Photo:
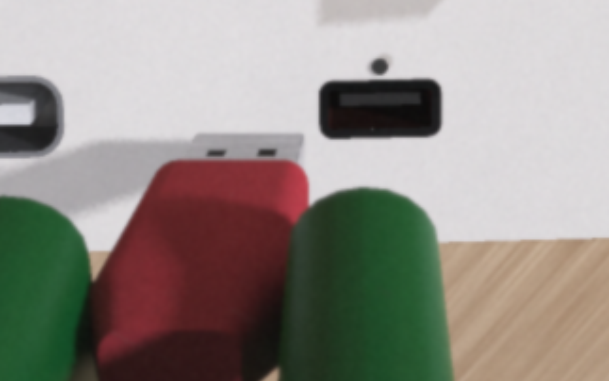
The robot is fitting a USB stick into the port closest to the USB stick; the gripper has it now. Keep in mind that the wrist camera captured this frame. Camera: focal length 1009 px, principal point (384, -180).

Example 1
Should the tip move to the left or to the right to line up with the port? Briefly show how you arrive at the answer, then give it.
Tip at (250, 152), port at (380, 108)
Gap along the axis ≈ 9.3 mm
Pushed straight in, it lands at (258, 120)
Its miss has a component of 120.5 px to the left
Scale that way ≈ 8.38 px/mm
Offset = 120.5 / 8.38 = 14.4 mm
So: right
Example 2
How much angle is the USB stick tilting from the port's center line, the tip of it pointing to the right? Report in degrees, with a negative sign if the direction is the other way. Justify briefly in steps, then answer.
Tip at (250, 152)
30 mm back along its center line: (195, 302)
If it were straight, that would be at (212, 302)
The difference has a component of 17.0 px to the left
At about 12.49 px/mm, that's 17.0 / 12.49 = 1.4 mm
Its rear end leans asin(1.4 / 30) = 3° that way, so its tip points to the right
So: 3
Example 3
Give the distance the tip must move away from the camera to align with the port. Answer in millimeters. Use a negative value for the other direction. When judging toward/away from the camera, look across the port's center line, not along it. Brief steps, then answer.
Tip at (250, 152), port at (380, 108)
Gap along the axis ≈ 9.3 mm
Pushed straight in, it lands at (258, 120)
Its miss has a component of 21.6 px further from the camera
Scale that way ≈ 8.17 px/mm
Offset = 21.6 / 8.17 = 2.6 mm
So: -2.6
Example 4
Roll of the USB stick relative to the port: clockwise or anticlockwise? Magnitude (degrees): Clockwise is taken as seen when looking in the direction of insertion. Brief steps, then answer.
Across its tip, its midline runs from (195, 152) to (304, 151)
Matched to the port, that would run from (195, 152) to (304, 151)
So it's rolled about 0°
So: 0°
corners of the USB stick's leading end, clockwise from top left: (195, 132), (304, 131), (305, 171), (196, 172)
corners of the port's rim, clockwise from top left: (328, 90), (431, 88), (432, 127), (329, 129)
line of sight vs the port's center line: 20°
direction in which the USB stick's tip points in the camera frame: [0.02, -0.08, 1.00]
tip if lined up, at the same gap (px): (382, 139)
